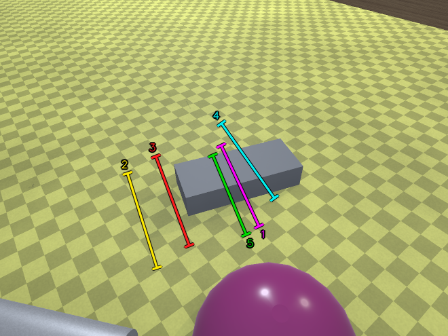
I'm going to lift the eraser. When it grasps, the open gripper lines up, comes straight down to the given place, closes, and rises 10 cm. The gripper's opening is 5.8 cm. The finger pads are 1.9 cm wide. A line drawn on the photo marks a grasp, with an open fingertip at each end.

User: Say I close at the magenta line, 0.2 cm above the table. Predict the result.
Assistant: It's held firmly, and lifts cleanly.
